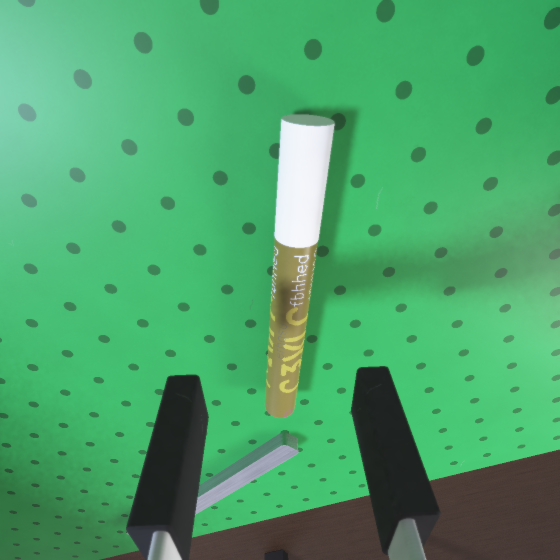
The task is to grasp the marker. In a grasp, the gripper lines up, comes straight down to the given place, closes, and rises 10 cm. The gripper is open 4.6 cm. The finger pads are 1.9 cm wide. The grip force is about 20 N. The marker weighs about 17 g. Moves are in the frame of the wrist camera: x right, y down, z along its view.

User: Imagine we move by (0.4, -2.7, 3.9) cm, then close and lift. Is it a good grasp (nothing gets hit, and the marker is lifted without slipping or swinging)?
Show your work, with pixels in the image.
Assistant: Open fingertips: (234, 300) and (345, 296)
Their height above the table: 0.7 cm
Way in: clear.
The fingers overlap it by 0.9 cm from their tips.
Width at the pads: 1.7 cm
Once gripped, the pads press on it head-on.
Weight: about 17 g
Center of mass: (290, 299), 0.0 cm horizontally from the middle of where it's gripped
The pads can hold that.
Answer: Yes.
